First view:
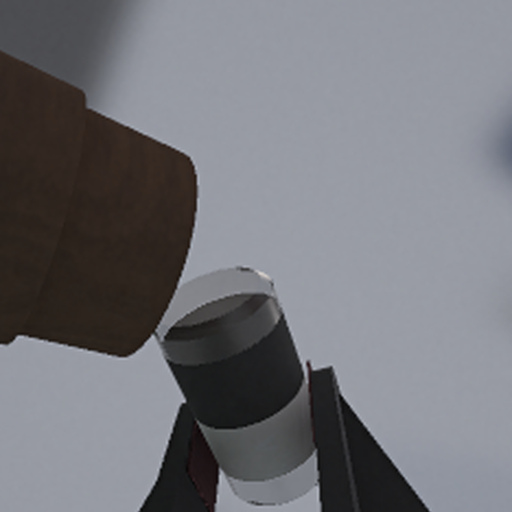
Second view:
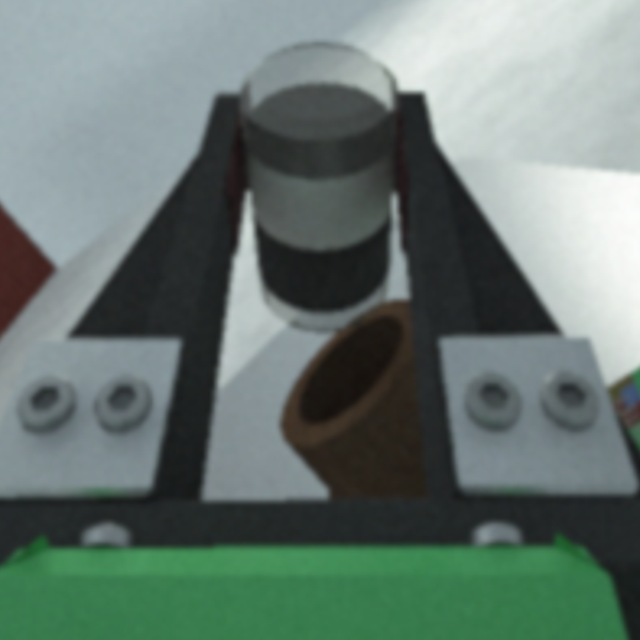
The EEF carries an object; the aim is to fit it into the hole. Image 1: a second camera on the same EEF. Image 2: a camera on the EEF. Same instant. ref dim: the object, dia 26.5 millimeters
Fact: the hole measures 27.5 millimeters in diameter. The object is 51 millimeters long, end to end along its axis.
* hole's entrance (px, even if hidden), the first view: (145, 254)
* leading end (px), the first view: (207, 294)
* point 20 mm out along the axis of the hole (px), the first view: (241, 287)
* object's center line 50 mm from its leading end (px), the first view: (280, 465)
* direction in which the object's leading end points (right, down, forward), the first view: [-0.30, -0.80, -0.51]
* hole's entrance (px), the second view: (349, 366)
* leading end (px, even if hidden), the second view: (324, 282)
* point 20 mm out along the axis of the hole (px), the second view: (287, 294)
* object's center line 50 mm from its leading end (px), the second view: (318, 83)
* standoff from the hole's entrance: 16.7 mm
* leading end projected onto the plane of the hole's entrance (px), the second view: (375, 342)
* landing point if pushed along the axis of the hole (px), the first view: (129, 270)
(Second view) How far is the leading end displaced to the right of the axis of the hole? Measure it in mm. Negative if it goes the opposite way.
7.1
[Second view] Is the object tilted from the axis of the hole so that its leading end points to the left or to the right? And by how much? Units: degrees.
left, 23°
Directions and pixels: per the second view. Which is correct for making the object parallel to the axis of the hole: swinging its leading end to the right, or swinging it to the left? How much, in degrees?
right, 23°
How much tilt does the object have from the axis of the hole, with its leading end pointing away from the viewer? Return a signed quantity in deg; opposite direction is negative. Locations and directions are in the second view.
40
